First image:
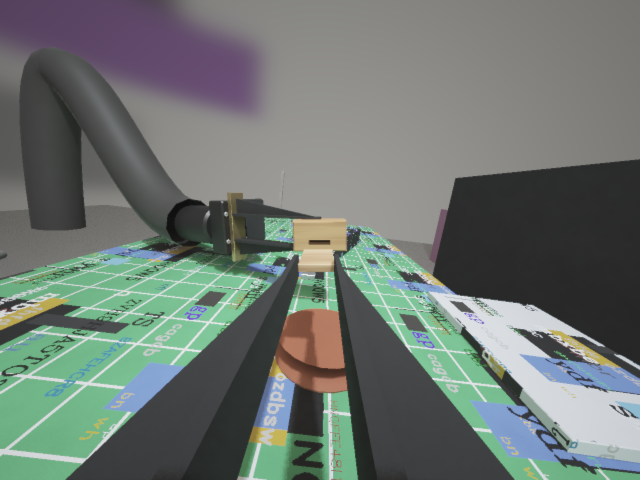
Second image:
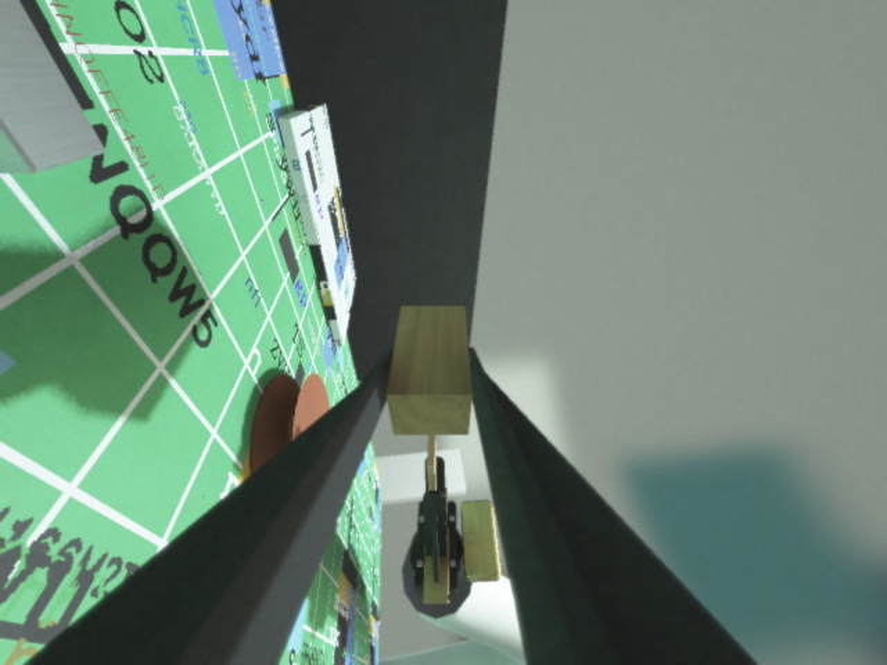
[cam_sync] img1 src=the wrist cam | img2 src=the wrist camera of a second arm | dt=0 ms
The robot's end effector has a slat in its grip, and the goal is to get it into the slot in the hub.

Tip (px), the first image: (318, 252)
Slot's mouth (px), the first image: (319, 242)
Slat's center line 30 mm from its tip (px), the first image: (316, 264)
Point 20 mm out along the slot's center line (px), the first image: (318, 247)
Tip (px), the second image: (431, 448)
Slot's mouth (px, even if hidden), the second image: (419, 386)
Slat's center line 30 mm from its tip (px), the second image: (432, 473)
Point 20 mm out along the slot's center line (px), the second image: (421, 413)
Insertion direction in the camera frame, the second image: [0.00, -0.76, -0.65]
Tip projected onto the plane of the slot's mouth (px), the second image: (428, 386)
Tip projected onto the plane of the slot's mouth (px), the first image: (319, 238)
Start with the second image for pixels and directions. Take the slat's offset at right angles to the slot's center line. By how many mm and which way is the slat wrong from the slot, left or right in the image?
4 mm right
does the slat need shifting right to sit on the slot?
no
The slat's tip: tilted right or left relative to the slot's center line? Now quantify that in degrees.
Right, 0.3°
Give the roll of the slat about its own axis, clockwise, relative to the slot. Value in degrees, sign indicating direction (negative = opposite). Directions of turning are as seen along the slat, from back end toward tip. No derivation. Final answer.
0.0
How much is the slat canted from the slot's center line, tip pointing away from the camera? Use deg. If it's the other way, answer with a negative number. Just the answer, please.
0.2
